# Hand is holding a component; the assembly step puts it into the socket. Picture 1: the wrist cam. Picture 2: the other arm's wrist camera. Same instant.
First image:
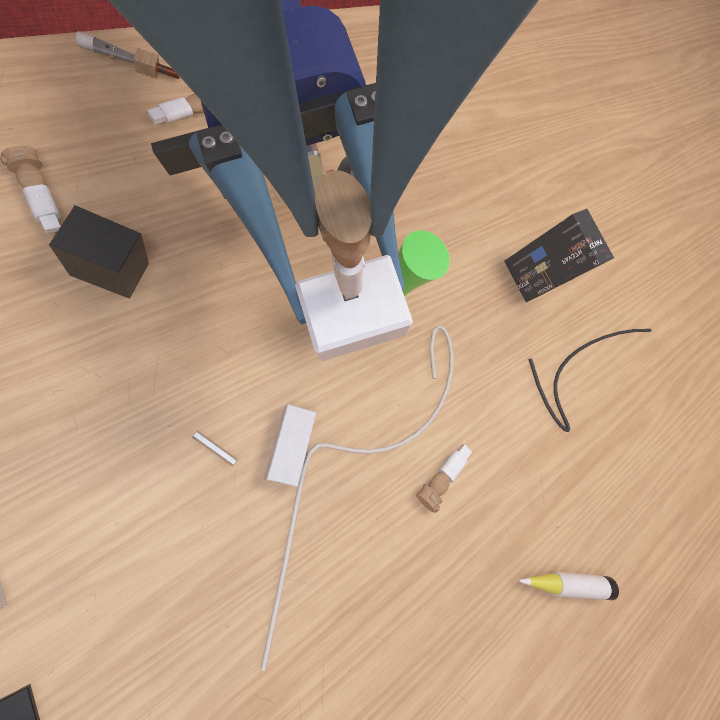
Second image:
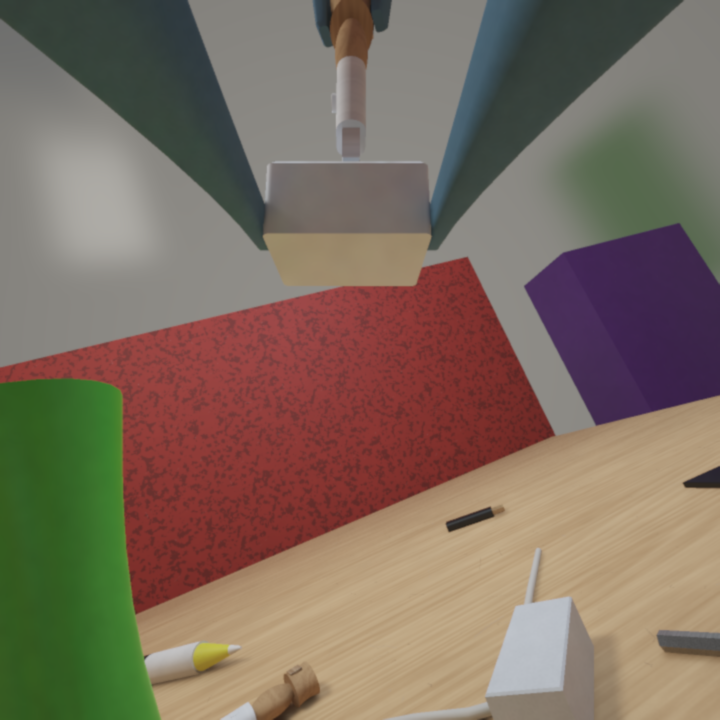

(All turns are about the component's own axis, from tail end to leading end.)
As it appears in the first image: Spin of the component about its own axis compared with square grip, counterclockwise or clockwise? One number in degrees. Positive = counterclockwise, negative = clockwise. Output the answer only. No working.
18
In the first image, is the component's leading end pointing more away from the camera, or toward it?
away
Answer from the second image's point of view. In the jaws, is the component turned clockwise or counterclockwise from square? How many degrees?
clockwise, 18°
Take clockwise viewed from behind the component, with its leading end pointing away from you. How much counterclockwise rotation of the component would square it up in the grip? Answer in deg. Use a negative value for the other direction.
-18
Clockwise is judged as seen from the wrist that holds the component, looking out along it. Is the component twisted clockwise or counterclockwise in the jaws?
counterclockwise
